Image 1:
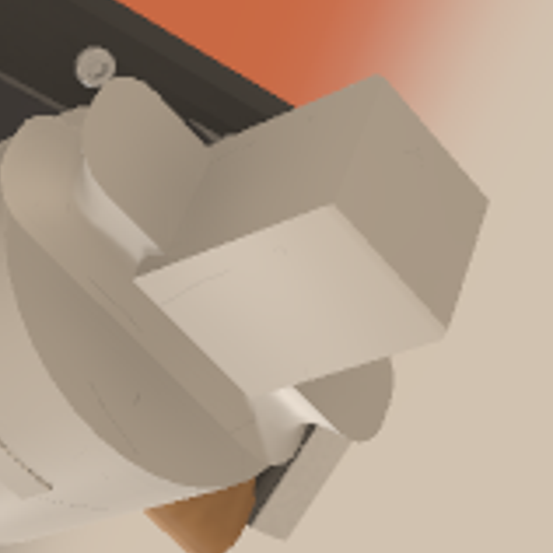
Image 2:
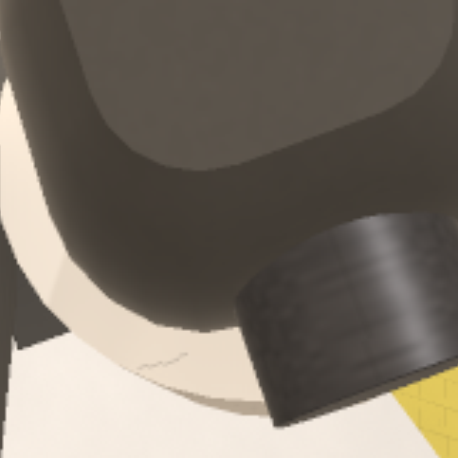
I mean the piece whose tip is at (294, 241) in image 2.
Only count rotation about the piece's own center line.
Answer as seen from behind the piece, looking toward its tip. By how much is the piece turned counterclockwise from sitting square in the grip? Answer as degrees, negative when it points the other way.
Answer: 17
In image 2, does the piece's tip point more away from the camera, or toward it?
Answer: Away
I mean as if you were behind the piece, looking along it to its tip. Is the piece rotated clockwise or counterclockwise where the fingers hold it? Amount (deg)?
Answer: Counterclockwise, 17°
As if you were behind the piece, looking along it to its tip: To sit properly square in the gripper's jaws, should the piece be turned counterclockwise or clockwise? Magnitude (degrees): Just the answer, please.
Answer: Clockwise, 17°
